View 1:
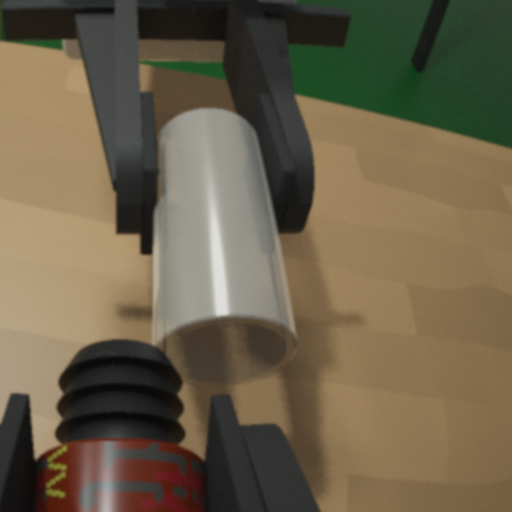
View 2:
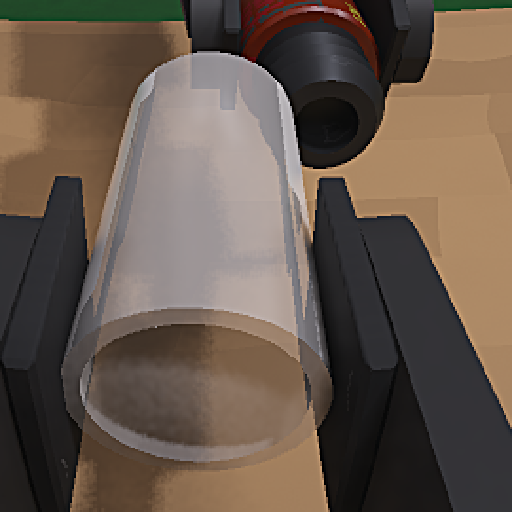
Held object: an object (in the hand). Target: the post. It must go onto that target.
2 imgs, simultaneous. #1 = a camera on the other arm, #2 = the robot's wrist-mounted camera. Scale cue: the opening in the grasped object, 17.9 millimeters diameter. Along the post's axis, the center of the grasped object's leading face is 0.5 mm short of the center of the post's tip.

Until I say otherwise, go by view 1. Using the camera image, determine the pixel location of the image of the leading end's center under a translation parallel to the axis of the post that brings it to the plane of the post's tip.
(225, 359)
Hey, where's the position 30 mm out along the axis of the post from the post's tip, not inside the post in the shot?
(121, 213)
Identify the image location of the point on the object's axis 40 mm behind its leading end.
(208, 171)
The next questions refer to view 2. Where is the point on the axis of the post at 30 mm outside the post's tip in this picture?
(371, 271)
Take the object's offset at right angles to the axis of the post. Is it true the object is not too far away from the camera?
Yes
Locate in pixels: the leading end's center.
(210, 124)
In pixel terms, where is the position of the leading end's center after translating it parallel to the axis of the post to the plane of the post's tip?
(210, 122)
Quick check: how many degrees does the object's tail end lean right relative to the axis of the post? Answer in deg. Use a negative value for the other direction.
-2.2
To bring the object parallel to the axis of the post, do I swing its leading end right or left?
left
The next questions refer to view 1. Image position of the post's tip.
(120, 363)
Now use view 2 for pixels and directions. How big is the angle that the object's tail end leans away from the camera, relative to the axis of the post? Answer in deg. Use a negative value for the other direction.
-0.5
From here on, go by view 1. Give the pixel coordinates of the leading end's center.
(225, 355)
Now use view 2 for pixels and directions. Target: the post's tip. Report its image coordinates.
(326, 125)
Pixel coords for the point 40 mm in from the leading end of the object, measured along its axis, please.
(198, 348)
